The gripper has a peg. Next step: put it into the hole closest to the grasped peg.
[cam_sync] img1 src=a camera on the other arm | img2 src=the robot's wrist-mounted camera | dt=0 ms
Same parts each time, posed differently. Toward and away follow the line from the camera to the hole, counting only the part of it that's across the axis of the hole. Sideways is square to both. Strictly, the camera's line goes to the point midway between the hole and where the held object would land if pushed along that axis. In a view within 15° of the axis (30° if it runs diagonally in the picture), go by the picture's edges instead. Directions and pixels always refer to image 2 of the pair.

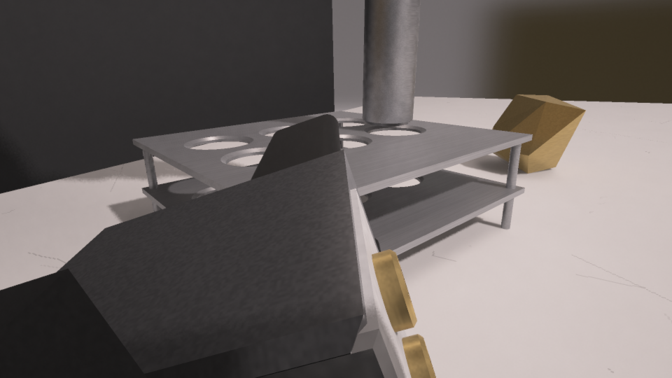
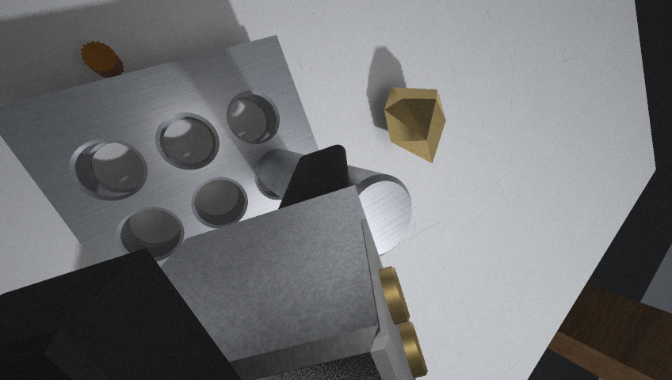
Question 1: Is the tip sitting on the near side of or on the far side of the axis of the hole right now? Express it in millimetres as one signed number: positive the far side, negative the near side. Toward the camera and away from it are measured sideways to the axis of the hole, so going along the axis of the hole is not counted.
-4
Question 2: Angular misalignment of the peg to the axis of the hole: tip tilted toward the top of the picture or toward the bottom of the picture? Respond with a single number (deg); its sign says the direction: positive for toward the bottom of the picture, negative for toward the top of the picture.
-2.8
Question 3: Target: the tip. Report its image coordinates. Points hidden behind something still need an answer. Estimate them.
(277, 169)
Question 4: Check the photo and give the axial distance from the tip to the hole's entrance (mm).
4 mm

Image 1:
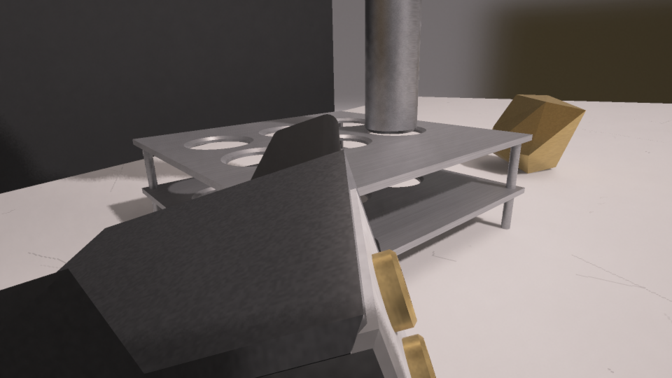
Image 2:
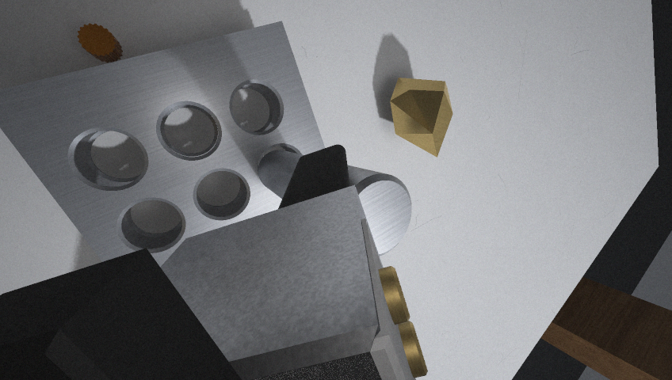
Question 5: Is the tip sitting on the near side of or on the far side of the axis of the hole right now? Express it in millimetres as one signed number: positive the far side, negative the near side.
-2
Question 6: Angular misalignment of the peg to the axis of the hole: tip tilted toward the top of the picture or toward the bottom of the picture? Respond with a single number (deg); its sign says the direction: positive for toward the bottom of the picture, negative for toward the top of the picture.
+0.3
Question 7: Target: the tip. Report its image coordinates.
(278, 170)
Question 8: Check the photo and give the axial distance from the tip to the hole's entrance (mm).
0 mm

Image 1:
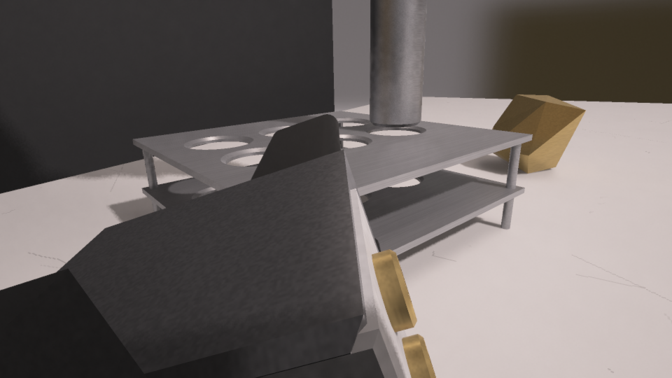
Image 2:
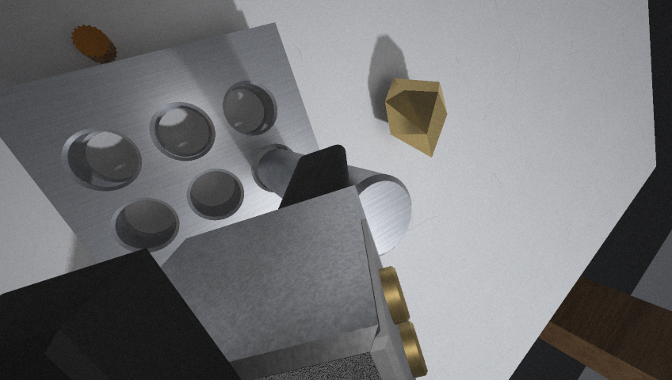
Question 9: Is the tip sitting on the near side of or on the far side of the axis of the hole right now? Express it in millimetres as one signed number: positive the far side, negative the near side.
0
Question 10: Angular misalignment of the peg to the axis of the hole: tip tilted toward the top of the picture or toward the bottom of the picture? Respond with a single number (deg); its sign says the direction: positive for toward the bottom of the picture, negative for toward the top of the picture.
0.0
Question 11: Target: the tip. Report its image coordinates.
(277, 169)
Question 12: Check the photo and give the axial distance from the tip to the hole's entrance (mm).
4 mm
